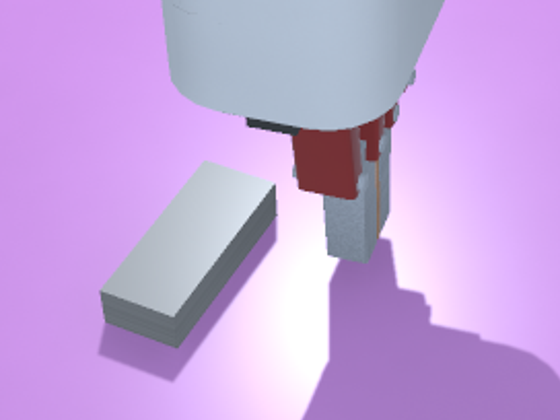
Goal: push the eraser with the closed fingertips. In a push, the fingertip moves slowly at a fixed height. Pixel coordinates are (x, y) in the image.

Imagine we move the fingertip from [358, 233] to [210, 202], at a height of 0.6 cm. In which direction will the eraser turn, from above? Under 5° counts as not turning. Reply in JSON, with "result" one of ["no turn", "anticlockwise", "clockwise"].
{"result": "anticlockwise"}

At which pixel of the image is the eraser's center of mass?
[191, 251]
